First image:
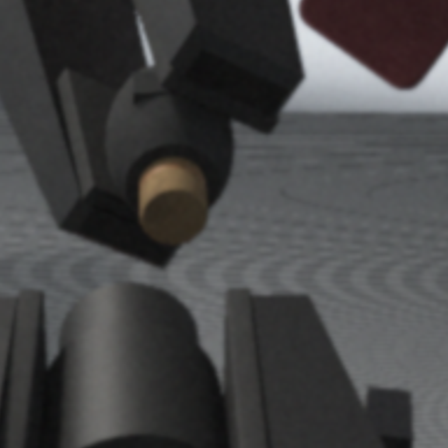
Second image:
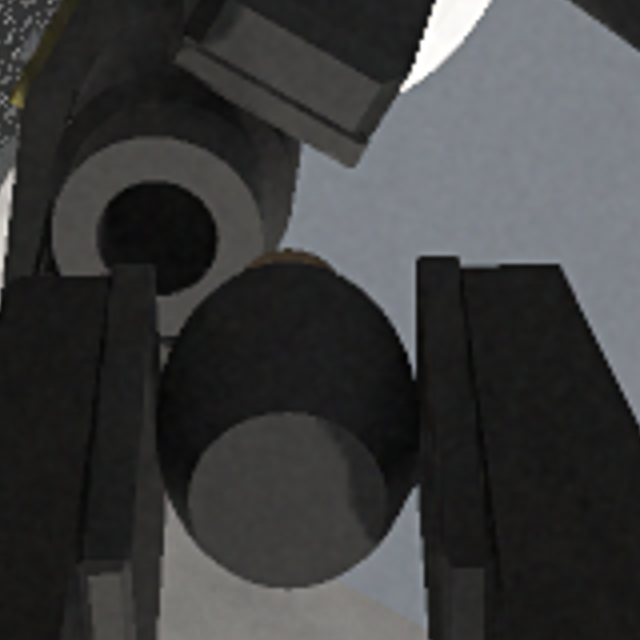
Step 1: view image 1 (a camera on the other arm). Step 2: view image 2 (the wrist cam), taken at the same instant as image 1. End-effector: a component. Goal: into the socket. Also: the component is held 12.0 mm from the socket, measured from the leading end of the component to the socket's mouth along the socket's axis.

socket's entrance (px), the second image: (157, 238)
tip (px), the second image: (288, 300)
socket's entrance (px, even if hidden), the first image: (128, 342)
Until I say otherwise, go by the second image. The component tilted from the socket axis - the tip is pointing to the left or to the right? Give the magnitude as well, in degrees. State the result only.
left, 3°
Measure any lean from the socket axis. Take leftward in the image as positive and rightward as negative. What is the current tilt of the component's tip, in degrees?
3°
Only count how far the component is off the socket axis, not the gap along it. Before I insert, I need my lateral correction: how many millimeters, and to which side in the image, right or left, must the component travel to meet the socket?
9 mm, left
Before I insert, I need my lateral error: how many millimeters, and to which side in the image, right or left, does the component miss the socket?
9 mm, right
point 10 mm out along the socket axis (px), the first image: (126, 292)
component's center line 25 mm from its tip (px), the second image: (287, 479)
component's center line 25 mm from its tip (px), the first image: (167, 110)
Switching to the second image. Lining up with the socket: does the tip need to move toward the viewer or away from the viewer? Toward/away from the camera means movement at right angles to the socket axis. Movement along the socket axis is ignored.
away
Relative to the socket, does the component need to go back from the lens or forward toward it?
Back from the lens, 3 mm.
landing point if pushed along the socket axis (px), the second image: (298, 233)
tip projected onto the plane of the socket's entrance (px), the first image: (181, 274)
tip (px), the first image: (174, 217)
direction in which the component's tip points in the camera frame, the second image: [0.02, -0.39, 0.92]
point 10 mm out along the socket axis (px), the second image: (140, 293)
